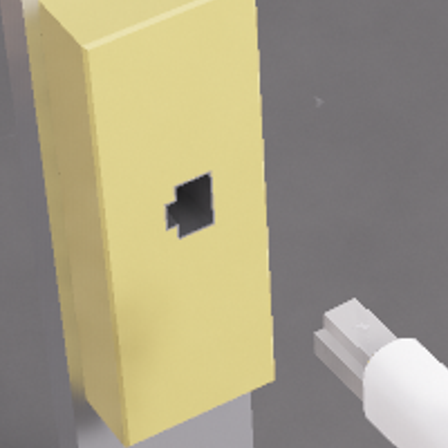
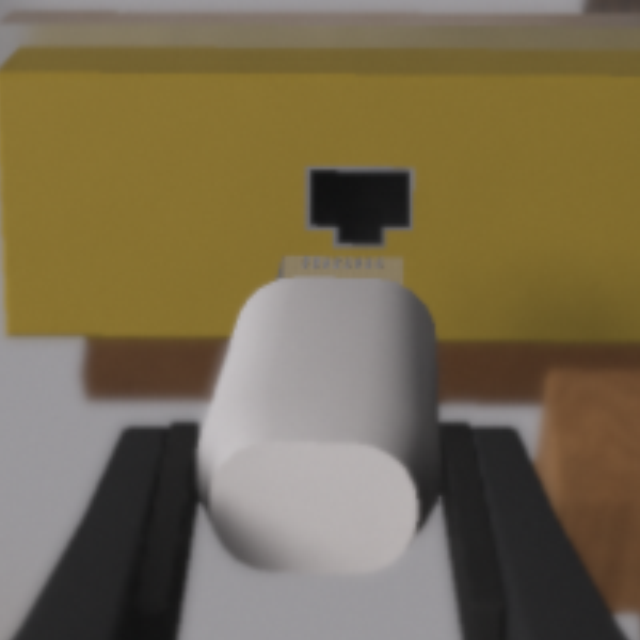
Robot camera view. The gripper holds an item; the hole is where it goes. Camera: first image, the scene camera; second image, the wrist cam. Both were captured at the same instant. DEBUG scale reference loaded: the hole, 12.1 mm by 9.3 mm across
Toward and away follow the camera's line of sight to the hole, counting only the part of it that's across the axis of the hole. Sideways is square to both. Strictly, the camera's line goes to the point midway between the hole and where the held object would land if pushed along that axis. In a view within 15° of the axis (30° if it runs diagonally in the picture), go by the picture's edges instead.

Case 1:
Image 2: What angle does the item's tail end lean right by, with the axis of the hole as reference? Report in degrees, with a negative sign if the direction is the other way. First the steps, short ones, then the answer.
Tip at [343, 289]
30 mm back along its center line: [327, 402]
If it were straight, that would be at [336, 417]
The difference has a component of 9.8 px left
At about 12.66 px/mm, that's 9.8 / 12.66 = 0.8 mm
Its tail end leans asin(0.8 / 30) = 2° that way, so its tip points right
Answer: -2

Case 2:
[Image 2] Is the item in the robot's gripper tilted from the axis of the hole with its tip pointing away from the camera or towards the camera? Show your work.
If it were straight, the item would be seen about 20° from end-on
It's seen about 17° from end-on
Its tail end leans 20 - 17 = 3° towards the camera, so its tip points away from the camera
Answer: Away

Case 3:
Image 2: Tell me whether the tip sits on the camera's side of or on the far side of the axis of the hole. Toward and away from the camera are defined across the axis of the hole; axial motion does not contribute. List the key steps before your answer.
Image 2: tip at [343, 289], hole at [359, 198]
Image 1: tip at [339, 330], hole at [194, 205]
Let g be the gap along the axis, d the offset away from image 2's camera, and s the offset to the right in image 2
s ≈ -1.4 mm
In image 2 it looks 8.8 mm out along the axis: 0.28 g + 0.96 d + 0.01 s = 8.8
In image 1 it looks 32.5 mm out along the axis: 0.74 g - 0.33 d + 0.58 s = 32.5
Solving: g = 43.5 mm, d = -3.5 mm
Answer: Camera's side
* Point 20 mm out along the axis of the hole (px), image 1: [251, 267]
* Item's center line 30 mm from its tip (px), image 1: [443, 429]
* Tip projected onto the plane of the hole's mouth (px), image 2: [348, 169]
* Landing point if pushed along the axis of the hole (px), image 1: [211, 192]
